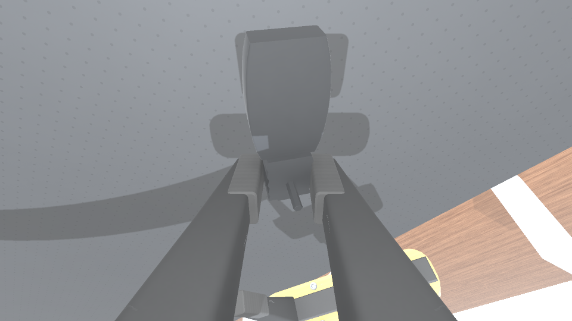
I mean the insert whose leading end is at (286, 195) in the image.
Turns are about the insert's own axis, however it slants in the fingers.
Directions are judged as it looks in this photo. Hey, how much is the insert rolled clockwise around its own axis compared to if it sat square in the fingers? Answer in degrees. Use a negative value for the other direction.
-13
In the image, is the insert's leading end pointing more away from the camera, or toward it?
away
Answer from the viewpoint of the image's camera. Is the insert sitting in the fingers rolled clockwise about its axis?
no
